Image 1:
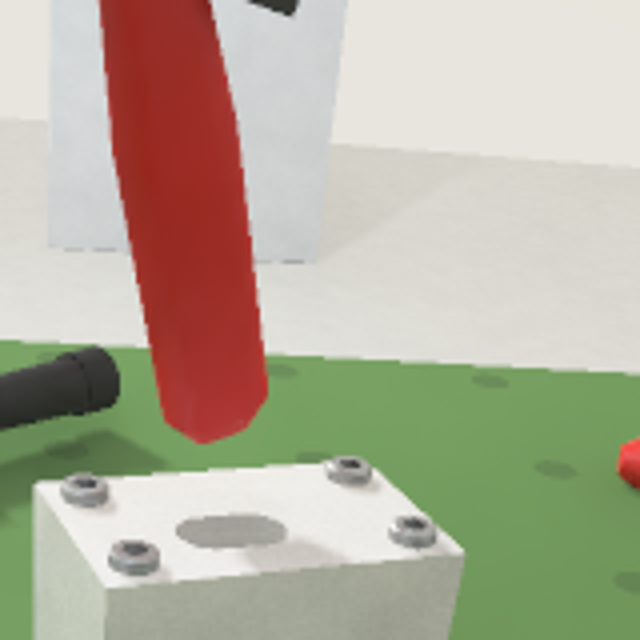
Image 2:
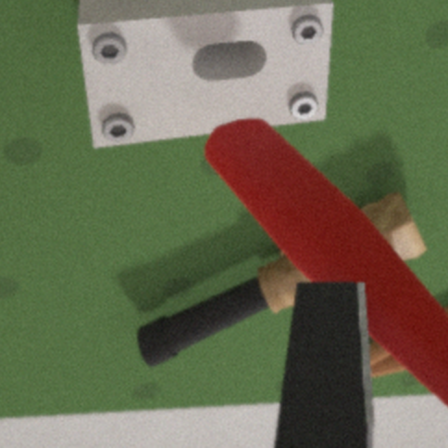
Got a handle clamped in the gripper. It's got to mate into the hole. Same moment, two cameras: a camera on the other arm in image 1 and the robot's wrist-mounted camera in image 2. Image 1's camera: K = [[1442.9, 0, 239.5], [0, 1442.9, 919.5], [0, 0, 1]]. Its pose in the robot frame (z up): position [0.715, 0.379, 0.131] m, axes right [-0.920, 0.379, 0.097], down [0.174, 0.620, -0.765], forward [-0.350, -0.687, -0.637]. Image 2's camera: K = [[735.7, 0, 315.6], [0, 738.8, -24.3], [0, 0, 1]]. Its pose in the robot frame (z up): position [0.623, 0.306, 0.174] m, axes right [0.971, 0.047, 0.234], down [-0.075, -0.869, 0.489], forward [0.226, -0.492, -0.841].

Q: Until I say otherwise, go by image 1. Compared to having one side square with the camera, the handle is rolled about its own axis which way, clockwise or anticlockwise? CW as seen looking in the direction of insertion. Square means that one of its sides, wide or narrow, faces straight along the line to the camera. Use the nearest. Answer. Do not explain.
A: Anticlockwise
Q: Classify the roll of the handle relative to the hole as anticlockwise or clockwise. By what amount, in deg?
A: 0 deg
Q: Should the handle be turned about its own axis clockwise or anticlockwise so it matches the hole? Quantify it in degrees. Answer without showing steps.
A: 0 deg
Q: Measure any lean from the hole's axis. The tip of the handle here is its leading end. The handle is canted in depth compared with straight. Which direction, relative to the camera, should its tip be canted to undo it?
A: Toward the camera
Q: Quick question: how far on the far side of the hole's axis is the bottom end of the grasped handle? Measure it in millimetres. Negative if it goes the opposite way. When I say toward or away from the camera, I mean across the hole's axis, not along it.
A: 10.6
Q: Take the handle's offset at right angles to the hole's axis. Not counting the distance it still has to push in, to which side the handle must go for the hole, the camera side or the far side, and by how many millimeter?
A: To the camera side, 10.6 mm.
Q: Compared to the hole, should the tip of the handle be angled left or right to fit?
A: Left.
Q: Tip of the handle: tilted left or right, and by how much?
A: Right by 11°
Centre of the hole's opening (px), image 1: (232, 531)
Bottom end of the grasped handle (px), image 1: (219, 426)
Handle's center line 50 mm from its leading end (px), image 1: (159, 36)
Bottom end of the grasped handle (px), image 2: (229, 132)
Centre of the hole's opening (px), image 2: (229, 60)
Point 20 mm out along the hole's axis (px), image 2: (244, 123)
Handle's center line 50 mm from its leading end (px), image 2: (369, 280)
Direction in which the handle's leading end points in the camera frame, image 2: [-0.52, -0.27, 0.81]
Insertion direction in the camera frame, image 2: [-0.23, -0.49, 0.84]
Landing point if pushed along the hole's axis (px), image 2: (223, 102)
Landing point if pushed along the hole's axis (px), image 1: (213, 496)
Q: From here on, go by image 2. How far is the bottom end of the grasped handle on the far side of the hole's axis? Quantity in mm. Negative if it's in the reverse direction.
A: 10.6
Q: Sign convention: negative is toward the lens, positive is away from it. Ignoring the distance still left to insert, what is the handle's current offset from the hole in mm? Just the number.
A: 10.6
